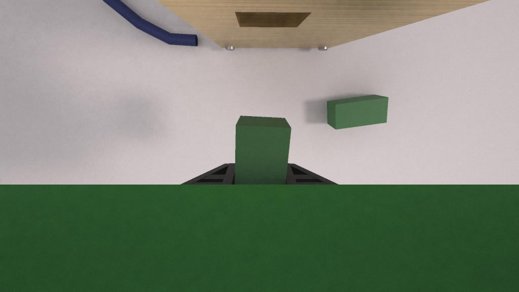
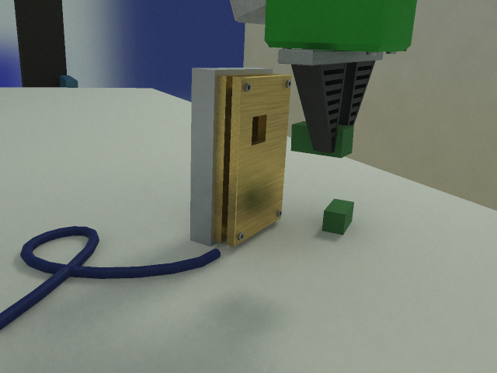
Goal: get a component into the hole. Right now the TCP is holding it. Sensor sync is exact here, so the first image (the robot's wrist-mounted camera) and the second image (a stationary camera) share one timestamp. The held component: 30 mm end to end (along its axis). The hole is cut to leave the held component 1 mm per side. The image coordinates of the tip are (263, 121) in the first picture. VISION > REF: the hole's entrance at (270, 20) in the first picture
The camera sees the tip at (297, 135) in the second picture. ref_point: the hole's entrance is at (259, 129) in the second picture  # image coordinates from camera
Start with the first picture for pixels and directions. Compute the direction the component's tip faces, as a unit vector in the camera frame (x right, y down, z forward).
[0.05, -0.95, -0.31]
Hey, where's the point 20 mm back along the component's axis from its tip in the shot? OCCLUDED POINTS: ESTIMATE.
(259, 180)
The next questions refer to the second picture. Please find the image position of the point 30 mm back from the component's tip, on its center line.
(347, 141)
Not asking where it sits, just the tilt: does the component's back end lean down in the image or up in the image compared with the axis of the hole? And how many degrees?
Up, 1°
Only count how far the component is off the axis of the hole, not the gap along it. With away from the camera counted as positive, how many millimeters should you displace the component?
1.8 mm
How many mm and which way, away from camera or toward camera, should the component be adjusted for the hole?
1.8 mm away from the camera.
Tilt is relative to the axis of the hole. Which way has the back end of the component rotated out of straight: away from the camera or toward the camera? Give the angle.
Toward the camera, 3°
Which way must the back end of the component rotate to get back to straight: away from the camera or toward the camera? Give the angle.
Away from the camera, 3°
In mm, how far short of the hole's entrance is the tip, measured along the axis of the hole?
26.5 mm
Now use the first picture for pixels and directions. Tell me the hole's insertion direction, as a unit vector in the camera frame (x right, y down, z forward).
[0.00, -0.94, -0.34]
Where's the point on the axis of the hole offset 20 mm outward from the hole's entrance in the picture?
(269, 99)
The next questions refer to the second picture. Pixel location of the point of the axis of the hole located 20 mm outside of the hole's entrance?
(288, 134)
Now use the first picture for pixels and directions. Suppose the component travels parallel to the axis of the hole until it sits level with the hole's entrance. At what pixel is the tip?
(263, 20)
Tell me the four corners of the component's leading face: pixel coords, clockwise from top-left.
(240, 115), (284, 117), (291, 128), (235, 125)
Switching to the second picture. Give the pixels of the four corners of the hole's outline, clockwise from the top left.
(252, 117), (266, 114), (265, 141), (251, 145)
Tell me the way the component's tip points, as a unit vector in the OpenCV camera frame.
[-0.83, -0.17, 0.54]
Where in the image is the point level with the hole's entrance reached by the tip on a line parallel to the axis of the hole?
(257, 129)
